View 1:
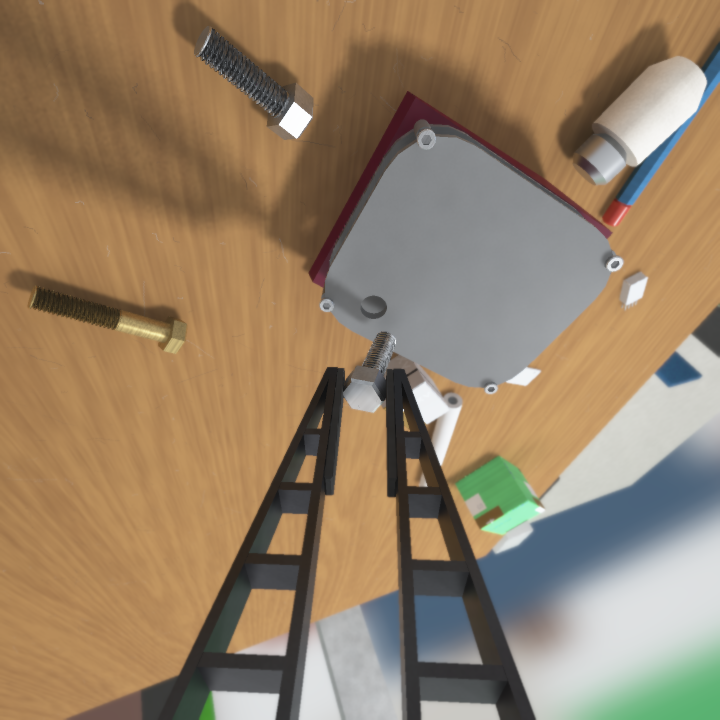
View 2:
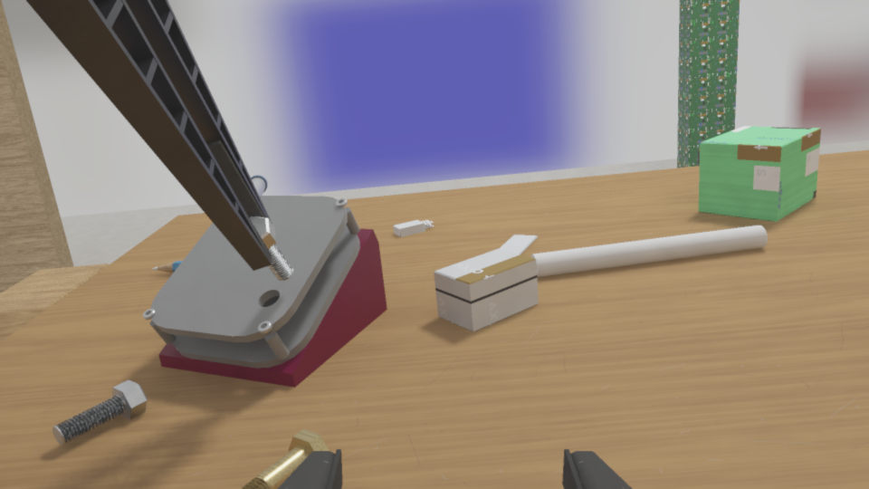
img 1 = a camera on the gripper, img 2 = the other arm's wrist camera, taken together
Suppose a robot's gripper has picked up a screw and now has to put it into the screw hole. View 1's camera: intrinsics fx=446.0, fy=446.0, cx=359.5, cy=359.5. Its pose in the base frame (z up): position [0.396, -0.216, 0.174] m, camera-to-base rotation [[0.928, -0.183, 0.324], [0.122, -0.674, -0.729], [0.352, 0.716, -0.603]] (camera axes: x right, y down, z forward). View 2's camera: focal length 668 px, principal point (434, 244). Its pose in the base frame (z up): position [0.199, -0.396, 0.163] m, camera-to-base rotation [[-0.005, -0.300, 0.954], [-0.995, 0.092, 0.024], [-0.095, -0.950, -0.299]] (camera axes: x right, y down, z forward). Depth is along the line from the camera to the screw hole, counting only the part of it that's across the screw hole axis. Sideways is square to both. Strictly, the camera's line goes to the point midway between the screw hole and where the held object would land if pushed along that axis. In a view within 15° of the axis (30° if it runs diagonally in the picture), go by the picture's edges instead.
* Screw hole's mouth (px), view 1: (373, 307)
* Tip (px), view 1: (385, 340)
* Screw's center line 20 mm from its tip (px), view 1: (371, 373)
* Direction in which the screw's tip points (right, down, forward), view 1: [0.28, -0.59, 0.76]
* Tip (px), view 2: (284, 273)
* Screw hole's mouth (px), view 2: (269, 298)
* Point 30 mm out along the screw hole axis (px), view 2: (235, 246)
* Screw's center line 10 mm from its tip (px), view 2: (275, 260)
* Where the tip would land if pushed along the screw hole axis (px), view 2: (290, 283)
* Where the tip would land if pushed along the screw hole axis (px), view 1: (385, 330)
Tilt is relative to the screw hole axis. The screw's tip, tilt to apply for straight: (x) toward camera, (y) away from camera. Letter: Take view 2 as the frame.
x
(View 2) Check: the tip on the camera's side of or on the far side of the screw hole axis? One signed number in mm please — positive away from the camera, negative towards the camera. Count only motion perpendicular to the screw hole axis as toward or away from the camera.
0.9
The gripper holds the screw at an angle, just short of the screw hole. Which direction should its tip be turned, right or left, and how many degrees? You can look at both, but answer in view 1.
Left, 14 degrees
